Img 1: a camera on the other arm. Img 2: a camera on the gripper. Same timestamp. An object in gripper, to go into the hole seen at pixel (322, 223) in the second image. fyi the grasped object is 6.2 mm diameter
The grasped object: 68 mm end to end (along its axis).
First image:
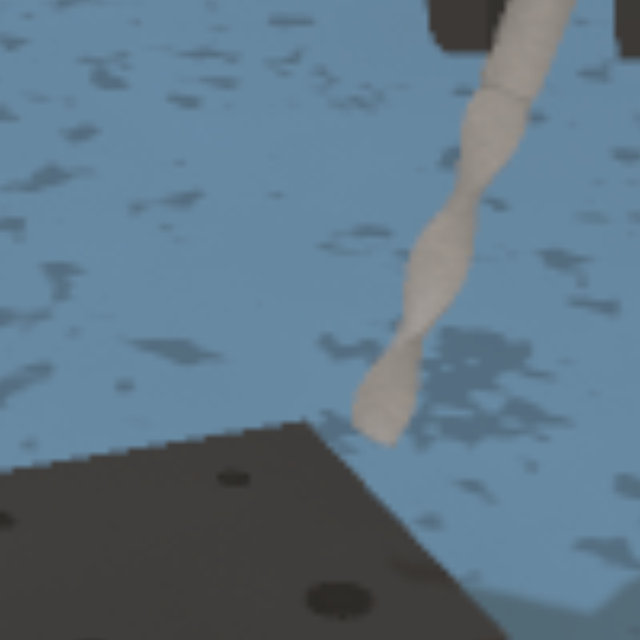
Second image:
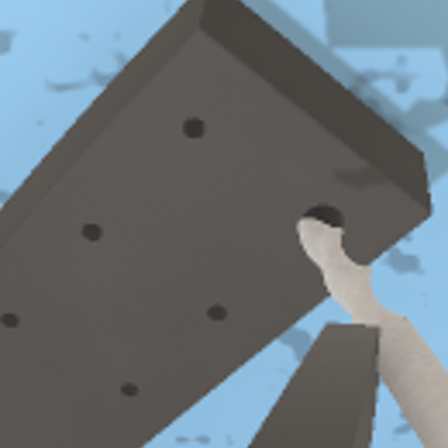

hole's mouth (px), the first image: [339, 600]
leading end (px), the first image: [371, 434]
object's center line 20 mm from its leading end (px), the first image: [442, 254]
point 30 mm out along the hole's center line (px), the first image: [353, 337]
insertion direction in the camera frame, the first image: [-0.08, 0.81, 0.58]
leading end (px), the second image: [316, 229]
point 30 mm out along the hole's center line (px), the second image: [326, 355]
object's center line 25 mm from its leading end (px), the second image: [361, 296]
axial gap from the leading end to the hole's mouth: 14.3 mm
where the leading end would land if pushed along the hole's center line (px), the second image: [316, 173]
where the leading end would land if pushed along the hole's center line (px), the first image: [364, 553]
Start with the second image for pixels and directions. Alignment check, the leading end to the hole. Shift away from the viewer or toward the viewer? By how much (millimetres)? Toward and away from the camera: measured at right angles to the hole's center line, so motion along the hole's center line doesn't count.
10.2 mm away
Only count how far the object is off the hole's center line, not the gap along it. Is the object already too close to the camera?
Yes
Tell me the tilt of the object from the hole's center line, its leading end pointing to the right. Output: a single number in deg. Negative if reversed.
-12
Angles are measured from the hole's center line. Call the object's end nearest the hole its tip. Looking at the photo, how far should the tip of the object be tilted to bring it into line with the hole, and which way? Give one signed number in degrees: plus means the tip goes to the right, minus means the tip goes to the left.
12°
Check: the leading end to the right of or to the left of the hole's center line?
left
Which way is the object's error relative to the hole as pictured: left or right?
Left
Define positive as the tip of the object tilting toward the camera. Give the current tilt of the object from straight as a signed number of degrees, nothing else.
-19
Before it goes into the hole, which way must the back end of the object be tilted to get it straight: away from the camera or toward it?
The back end must be tilted 19° away from the camera.
